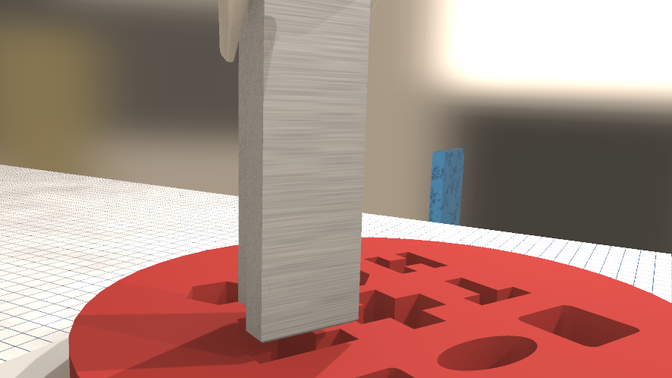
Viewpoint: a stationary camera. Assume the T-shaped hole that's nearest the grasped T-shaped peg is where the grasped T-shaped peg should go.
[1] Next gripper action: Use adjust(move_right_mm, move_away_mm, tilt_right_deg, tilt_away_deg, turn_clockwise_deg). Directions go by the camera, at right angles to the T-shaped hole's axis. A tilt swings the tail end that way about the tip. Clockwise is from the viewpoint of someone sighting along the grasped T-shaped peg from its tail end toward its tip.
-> adjust(-0.1, 0.2, 0, 0, 0)
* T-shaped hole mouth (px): [282, 331]
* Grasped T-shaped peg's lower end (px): [283, 315]
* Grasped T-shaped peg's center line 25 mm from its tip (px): [284, 252]
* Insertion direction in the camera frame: [-0.04, 0.98, 0.17]
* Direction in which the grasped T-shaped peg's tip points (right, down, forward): [-0.03, 0.98, 0.17]
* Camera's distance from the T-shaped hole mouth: 24.5 cm
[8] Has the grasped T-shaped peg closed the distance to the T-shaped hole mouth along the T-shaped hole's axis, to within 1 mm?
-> No
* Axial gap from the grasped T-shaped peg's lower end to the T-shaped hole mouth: 6.8 mm
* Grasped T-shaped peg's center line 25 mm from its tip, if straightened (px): [285, 252]
